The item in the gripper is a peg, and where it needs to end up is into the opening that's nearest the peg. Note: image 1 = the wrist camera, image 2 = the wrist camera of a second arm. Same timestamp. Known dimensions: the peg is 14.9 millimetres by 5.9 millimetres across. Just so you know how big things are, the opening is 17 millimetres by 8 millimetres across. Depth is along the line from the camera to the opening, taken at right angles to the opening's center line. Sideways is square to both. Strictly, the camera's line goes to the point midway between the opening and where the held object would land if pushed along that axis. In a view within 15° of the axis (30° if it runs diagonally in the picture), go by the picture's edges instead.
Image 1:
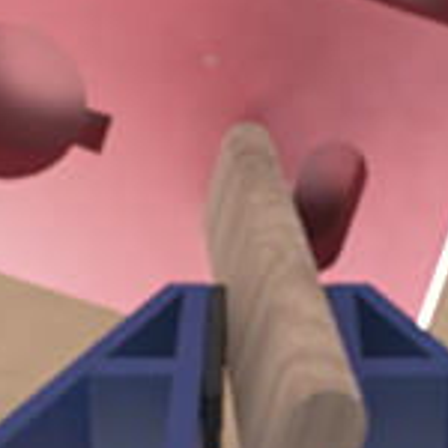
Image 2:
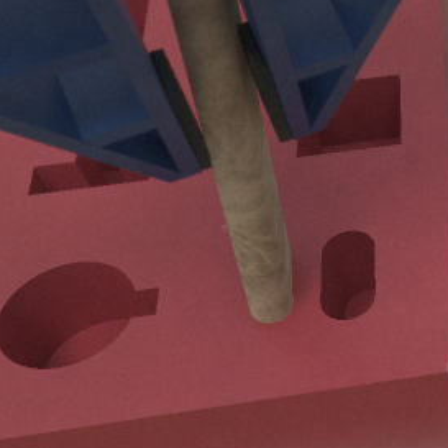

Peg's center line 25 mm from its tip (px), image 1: x=257, y=264
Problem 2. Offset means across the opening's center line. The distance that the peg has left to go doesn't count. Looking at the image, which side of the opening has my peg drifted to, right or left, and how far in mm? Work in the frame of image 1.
Left, 10.3 mm
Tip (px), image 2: x=271, y=281
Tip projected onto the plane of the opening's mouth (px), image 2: x=272, y=284
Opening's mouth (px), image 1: x=322, y=208
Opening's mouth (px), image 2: x=348, y=274
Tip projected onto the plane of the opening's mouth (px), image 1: x=236, y=179
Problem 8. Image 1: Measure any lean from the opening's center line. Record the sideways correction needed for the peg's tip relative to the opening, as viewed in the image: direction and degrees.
Right, 7°
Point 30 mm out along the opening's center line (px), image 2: x=293, y=134
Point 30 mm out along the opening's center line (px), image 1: x=330, y=286
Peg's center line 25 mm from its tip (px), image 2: x=245, y=173
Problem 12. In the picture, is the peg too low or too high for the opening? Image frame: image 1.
It's too high in the picture.
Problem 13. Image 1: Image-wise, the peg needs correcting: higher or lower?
Lower
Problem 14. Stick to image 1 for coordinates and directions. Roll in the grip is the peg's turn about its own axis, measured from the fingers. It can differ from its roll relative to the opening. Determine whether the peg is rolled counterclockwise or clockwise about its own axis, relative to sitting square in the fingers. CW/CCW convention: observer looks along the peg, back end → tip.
Clockwise
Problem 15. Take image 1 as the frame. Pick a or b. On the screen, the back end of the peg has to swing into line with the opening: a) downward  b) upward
b
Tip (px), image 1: x=236, y=181
